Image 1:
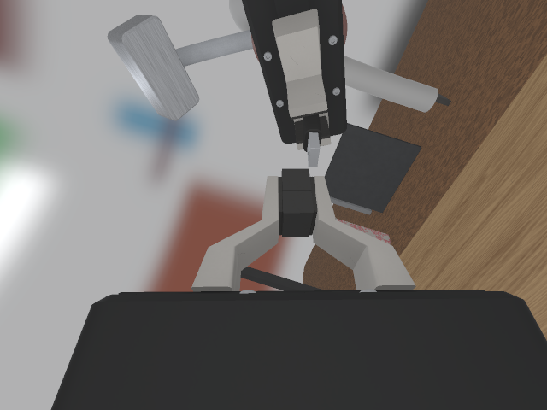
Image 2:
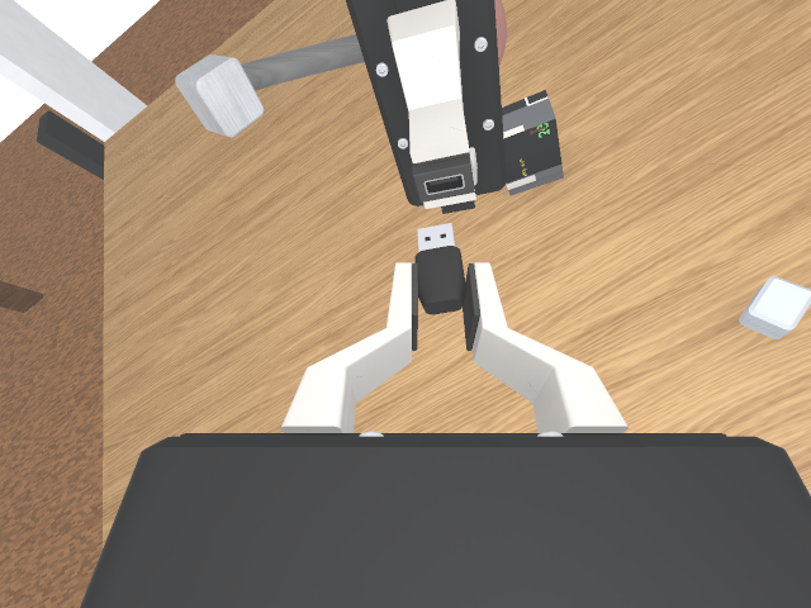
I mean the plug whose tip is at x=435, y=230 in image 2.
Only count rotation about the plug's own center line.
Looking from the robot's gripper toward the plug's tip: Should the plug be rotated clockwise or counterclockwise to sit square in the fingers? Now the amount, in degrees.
13° clockwise

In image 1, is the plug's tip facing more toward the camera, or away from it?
toward
